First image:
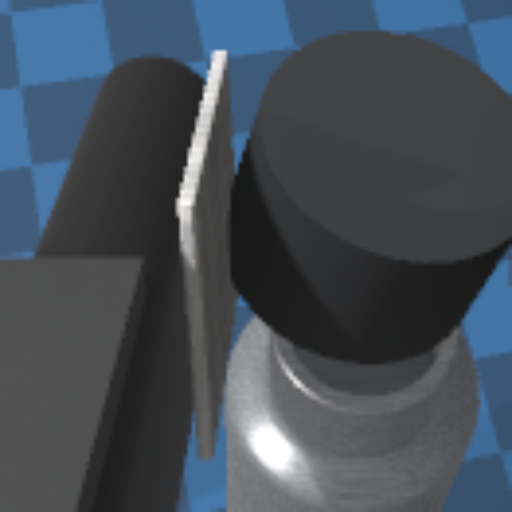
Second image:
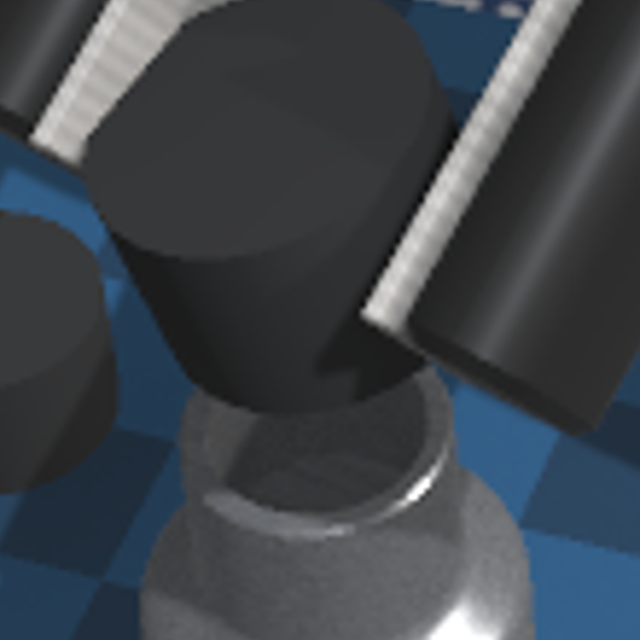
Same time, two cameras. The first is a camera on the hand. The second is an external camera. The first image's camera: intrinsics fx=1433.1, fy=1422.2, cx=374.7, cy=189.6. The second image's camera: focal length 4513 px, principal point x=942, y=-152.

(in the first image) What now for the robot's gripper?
Swing the grasped cap's rear end 10° to the left and 9° toward the viewer, pivoting on its leading end. Shift the grasped cap 2.5 mm to the right and 0.7 mm away from the viewer. Then slide it straight on.
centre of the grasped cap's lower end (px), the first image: x=349, y=250
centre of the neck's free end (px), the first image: x=366, y=322
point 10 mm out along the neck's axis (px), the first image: x=375, y=276
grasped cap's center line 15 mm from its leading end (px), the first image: x=402, y=141
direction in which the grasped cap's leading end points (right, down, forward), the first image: [-0.28, 0.58, 0.77]
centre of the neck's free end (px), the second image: x=316, y=425
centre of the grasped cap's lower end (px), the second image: x=334, y=278
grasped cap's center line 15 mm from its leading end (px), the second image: x=257, y=120
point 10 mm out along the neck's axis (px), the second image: x=303, y=324
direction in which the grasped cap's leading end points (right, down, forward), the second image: [0.22, 0.70, 0.68]
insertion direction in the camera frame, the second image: [-0.02, 0.73, 0.68]
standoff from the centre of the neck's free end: 15.5 mm
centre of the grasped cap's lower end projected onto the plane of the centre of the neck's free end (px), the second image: x=352, y=437
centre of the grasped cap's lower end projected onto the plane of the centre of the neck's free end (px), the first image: x=338, y=324
